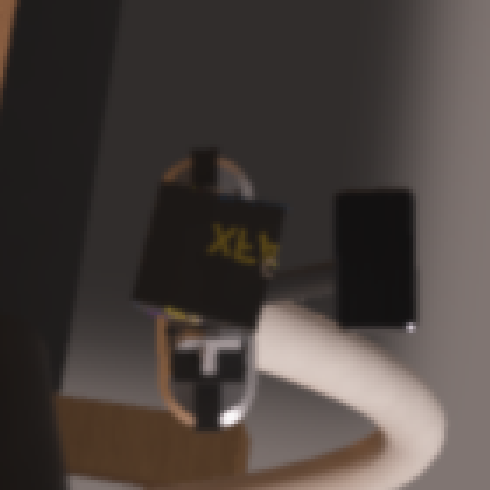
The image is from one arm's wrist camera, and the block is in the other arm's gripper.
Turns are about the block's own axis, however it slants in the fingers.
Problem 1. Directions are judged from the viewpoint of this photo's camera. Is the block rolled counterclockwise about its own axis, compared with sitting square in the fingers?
No

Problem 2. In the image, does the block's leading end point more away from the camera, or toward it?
Toward

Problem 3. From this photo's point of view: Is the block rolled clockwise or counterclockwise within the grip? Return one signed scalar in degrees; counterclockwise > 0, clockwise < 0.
-14
